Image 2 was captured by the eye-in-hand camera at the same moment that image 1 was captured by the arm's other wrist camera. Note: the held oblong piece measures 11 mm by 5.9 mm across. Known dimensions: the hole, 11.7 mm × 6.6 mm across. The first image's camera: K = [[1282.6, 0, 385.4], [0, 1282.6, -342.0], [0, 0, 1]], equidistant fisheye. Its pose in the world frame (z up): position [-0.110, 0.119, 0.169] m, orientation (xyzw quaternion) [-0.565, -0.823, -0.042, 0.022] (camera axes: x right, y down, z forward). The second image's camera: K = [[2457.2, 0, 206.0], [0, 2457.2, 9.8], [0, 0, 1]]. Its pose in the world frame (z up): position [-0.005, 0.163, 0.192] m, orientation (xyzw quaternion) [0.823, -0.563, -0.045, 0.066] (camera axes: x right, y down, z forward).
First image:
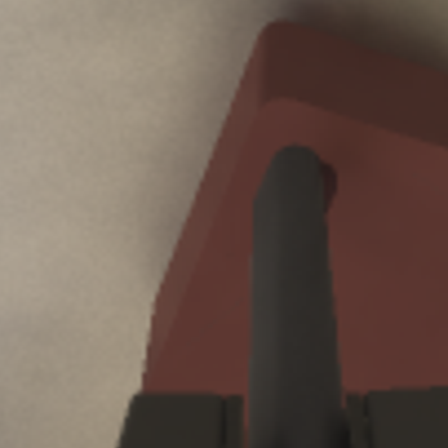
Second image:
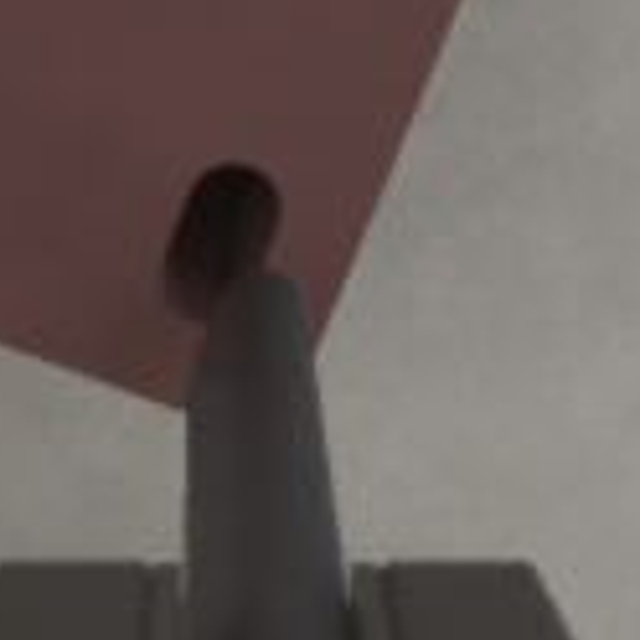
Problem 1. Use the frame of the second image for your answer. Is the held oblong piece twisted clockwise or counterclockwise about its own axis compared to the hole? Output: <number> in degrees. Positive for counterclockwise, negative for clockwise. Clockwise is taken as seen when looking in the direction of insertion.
-2

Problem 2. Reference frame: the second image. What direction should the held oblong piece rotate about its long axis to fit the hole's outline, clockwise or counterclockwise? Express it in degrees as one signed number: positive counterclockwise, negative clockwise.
2

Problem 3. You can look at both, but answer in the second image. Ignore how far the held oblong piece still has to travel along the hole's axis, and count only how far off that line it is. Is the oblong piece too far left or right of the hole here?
right

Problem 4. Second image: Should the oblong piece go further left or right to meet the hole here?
left

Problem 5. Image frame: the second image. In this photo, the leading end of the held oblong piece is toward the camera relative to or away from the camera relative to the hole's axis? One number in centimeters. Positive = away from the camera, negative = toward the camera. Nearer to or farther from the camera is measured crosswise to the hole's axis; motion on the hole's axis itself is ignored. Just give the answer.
0.53

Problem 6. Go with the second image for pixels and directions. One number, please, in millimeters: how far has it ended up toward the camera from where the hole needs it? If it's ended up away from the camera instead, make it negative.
-5.3 mm
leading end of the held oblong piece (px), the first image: (287, 186)
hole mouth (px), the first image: (302, 200)
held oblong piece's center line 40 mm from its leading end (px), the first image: (294, 385)
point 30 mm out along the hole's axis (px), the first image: (310, 333)
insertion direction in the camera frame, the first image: [-0.08, -0.04, 1.00]
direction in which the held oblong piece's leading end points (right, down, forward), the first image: [-0.08, -0.04, 1.00]
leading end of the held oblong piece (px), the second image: (247, 345)
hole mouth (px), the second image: (219, 243)
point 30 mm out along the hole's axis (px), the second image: (222, 379)
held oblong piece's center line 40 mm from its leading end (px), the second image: (260, 582)
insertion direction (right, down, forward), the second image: [0.00, -0.16, 0.99]
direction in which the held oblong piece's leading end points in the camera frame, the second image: [0.00, -0.16, 0.99]
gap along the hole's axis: 0.66 cm
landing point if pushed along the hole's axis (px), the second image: (245, 317)
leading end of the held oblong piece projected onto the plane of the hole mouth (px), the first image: (286, 162)

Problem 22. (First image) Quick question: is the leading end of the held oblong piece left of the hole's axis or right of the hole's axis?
left

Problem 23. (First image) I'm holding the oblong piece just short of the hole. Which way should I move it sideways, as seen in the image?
Right.
